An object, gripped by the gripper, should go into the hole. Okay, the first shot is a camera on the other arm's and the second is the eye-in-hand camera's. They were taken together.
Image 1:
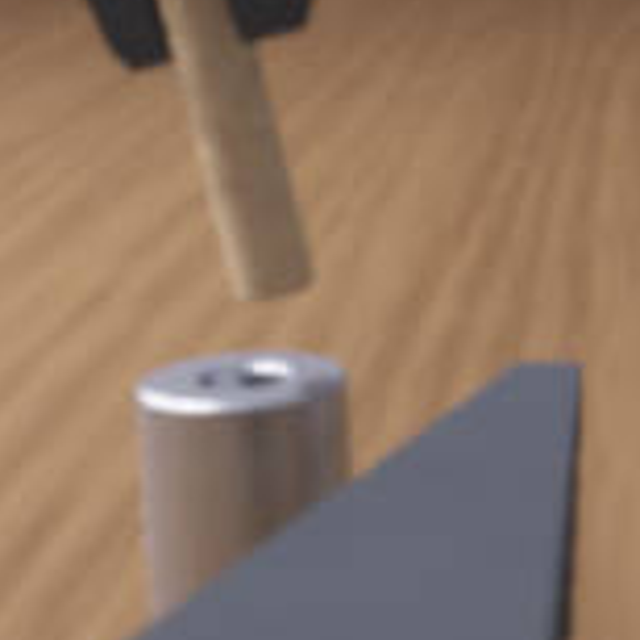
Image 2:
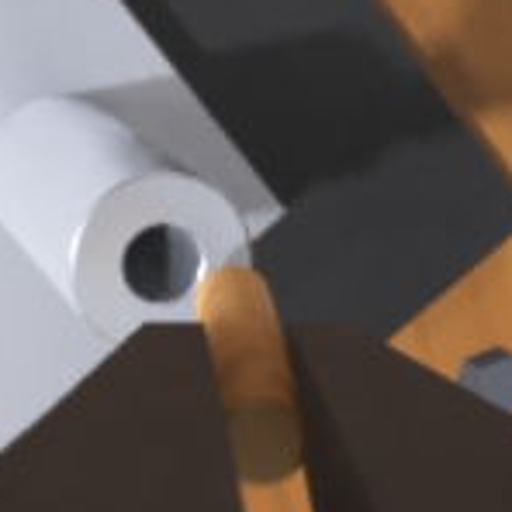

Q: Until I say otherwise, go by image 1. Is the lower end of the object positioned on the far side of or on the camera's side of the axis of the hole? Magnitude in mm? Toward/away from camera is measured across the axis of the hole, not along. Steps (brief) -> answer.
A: Image 1: tip at [278, 294], hole at [242, 376]
Image 2: tip at [232, 299], hole at [162, 264]
Let g be the gap along the axis, d the offset away from image 1's camera, and s the offset to the right in image 1
s ≈ 2.9 mm
In image 1 it looks 5.6 mm out along the axis: 0.97 g + 0.25 d = 5.6
In image 2 it looks 6.0 mm out along the axis: 0.32 g - 0.89 d + 0.33 s = 6.0
Solving: g = 6.6 mm, d = -3.3 mm
Answer: Camera's side, 3.3 mm
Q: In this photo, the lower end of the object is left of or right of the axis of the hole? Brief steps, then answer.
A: Tip at [278, 294], hole at [242, 376]
Gap along the axis ≈ 6.6 mm
Pushed straight in, it lands at [283, 384]
Its miss has a component of 40.4 px right
Scale that way ≈ 13.88 px/mm
Offset = 40.4 / 13.88 = 2.9 mm
Answer: Right
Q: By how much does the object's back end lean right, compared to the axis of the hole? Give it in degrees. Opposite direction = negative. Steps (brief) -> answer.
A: Tip at [278, 294]
20 mm back along its center line: [207, 23]
If it were straight, that would be at [263, 16]
The difference has a component of 56.1 px left
At about 14.25 px/mm, that's 56.1 / 14.25 = 3.9 mm
Its back end leans asin(3.9 / 20) = 11° that way, so its tip points right
Answer: -11
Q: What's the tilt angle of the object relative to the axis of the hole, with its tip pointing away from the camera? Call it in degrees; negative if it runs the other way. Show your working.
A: If it were straight, the object would be seen about 78° from end-on
It's seen about 84° from end-on
Its back end leans 84 - 78 = 6° away from the camera, so its tip points towards the camera
Answer: -6
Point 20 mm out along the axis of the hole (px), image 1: [227, 105]
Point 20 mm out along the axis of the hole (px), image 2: [227, 322]
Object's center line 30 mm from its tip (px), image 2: [254, 405]
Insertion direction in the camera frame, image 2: [-0.22, -0.13, 0.97]
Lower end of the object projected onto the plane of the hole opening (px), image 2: [211, 281]
